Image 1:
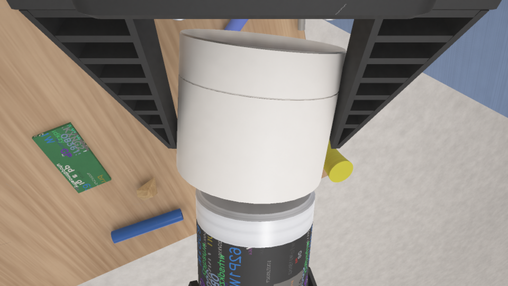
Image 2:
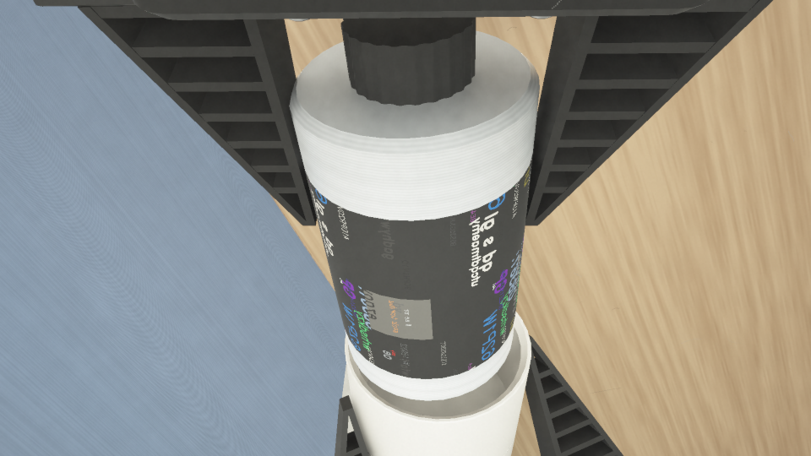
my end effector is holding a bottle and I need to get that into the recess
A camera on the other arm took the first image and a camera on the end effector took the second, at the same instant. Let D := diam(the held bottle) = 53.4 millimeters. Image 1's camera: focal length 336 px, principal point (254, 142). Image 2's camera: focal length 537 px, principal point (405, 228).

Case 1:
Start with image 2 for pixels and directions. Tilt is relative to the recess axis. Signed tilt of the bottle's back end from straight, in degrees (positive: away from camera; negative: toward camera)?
-5°

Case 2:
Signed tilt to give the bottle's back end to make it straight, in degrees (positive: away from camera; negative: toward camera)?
+5°

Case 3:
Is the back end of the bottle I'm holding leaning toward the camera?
Yes.

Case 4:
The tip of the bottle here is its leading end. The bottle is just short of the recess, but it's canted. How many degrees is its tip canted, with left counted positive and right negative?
-3°

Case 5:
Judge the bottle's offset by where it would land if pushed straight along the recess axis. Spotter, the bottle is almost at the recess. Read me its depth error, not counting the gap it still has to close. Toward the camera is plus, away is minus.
+3.3 mm

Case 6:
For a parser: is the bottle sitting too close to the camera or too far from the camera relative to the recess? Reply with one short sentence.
It is too close to the camera.

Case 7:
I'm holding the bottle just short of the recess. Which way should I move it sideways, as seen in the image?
Right.

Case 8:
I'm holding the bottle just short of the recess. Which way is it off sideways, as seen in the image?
Left.
